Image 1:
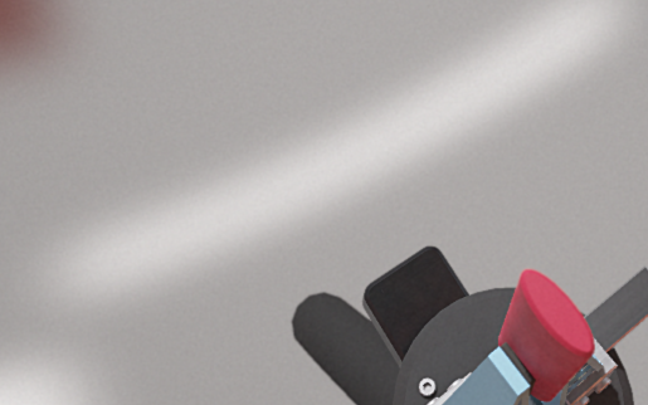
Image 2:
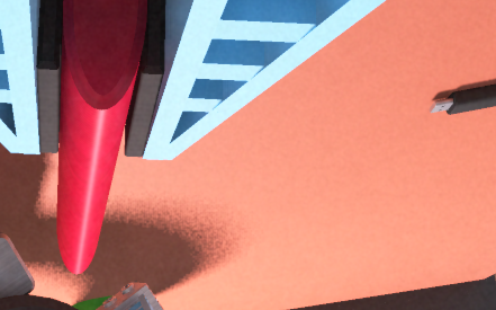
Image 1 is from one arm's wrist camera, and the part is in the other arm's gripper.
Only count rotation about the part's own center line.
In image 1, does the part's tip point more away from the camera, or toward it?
toward
